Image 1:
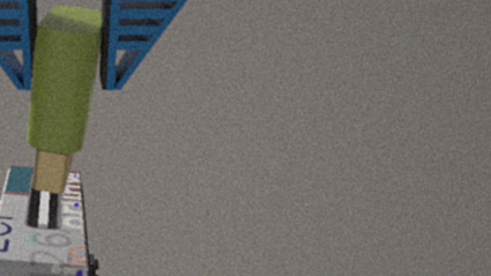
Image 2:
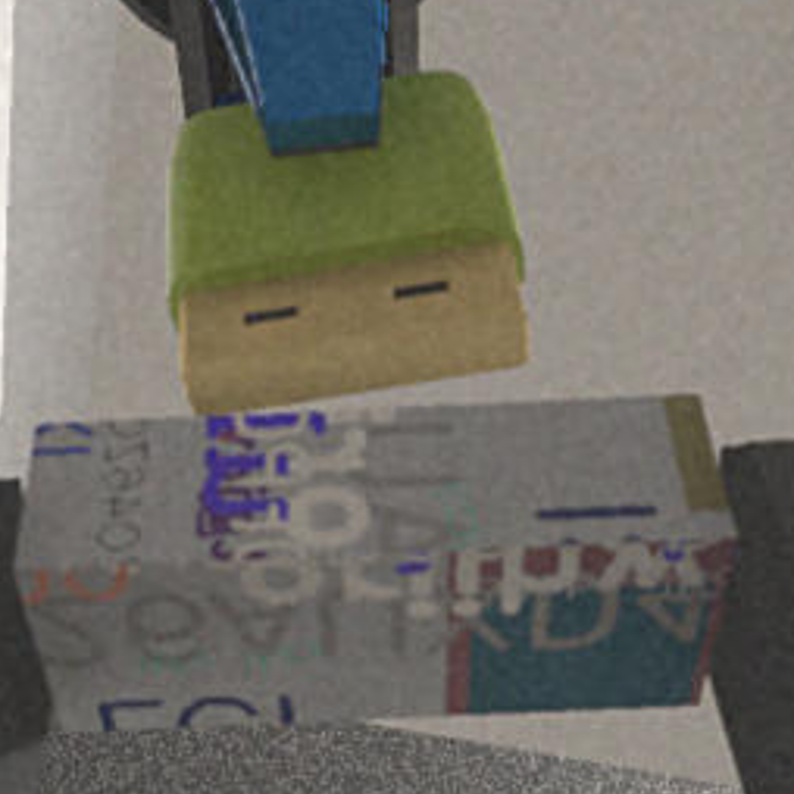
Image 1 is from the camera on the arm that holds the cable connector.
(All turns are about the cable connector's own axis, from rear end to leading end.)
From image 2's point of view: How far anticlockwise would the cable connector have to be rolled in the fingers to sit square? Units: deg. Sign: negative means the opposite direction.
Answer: -6
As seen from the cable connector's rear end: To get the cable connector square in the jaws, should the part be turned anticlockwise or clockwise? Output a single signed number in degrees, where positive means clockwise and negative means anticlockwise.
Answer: -6
